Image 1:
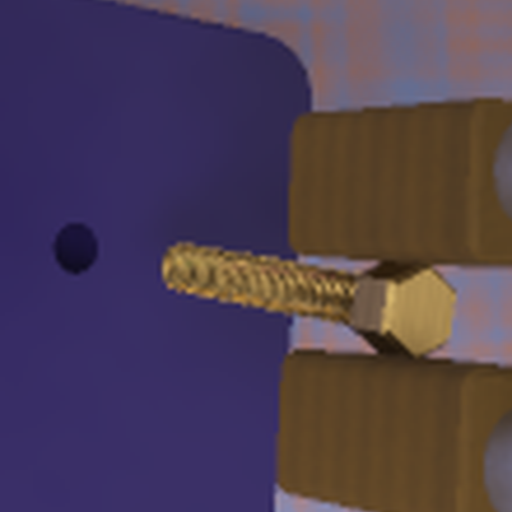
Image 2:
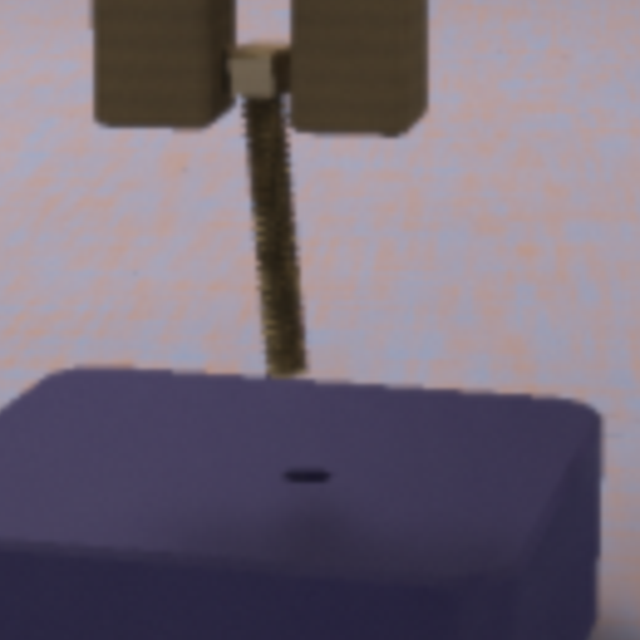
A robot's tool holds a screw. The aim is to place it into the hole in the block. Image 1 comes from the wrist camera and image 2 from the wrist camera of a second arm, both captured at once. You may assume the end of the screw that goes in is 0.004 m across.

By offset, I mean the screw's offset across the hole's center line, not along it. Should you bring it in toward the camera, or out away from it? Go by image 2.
Out away from it
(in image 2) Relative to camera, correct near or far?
Far
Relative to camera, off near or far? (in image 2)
Near
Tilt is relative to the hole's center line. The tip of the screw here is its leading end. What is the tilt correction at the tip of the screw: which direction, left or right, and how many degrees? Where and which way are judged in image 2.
Left, 5°
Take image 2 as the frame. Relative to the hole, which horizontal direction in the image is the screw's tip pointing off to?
Right
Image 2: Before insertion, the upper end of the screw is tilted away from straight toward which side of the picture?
Left
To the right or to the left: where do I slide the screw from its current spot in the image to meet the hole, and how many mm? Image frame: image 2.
To the right, 1.8 mm
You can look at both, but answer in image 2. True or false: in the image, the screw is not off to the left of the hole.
False
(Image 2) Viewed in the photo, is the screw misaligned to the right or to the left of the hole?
Left
